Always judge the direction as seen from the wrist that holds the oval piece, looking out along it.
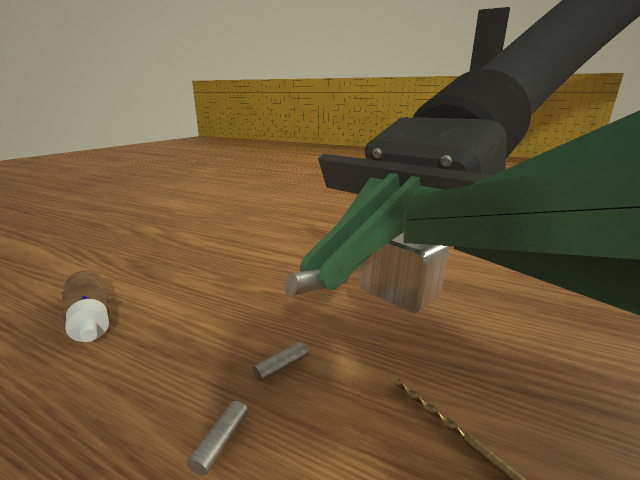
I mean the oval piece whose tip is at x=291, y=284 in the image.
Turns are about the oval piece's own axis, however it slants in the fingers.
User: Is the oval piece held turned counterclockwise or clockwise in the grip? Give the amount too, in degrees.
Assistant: Counterclockwise, 19.0°
